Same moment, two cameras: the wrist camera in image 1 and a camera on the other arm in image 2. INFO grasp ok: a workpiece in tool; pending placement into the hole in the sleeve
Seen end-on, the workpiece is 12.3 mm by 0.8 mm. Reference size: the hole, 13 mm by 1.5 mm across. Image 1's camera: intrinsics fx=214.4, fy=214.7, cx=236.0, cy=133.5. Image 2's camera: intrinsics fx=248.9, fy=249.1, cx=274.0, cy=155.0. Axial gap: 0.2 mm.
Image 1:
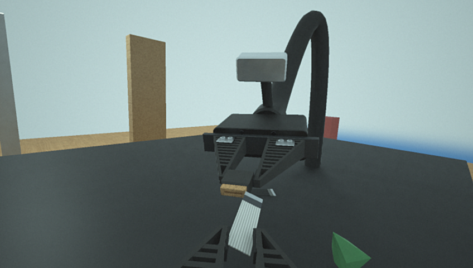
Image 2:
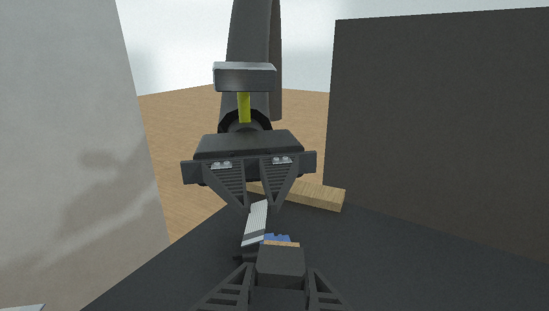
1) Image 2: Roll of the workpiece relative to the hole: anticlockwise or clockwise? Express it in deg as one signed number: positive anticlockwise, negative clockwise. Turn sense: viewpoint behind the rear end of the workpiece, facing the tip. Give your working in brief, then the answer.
Across its tip, its midline runs from [241, 247] to [263, 240]
Matched to the hole, that would run from [240, 242] to [264, 244]
So it's rolled about 24° clockwise
Answer: -24

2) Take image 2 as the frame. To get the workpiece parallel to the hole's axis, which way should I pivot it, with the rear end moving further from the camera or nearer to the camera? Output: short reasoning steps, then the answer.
Tip at [252, 243]
30 mm back along its center line: [257, 213]
If it were straight, that would be at [259, 216]
The difference has a component of 2.9 px nearer to the camera
At about 1.48 px/mm, that's 2.9 / 1.48 = 2.0 mm
Its rear end leans asin(2.0 / 30) = 4° that way, so its tip points further from the camera
Answer: Further

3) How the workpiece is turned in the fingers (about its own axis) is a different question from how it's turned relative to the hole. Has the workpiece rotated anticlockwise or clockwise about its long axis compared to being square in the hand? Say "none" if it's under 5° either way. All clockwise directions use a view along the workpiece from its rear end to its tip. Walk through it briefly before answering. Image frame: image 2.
Across its tip, its midline runs from [241, 247] to [263, 240]
Square in the fingers, that would run from [240, 243] to [264, 243]
So it's rolled about 19° clockwise
Answer: Clockwise

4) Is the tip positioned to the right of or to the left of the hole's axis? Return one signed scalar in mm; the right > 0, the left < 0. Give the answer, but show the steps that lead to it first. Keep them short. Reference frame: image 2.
Tip at [252, 243], hole at [281, 246]
Gap along the axis ≈ 0.2 mm
Pushed straight in, it lands at [252, 243]
Its miss has a component of 29.3 px to the left
Scale that way ≈ 1.99 px/mm
Offset = 29.3 / 1.99 = 14.7 mm
Answer: -14.7
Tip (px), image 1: [254, 195]
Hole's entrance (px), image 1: [232, 193]
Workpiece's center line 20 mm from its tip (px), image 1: [248, 214]
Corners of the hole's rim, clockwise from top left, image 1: [223, 191], [241, 193], [241, 195], [223, 192]
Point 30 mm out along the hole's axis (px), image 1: [216, 224]
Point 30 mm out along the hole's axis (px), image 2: [283, 218]
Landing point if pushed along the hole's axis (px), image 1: [254, 195]
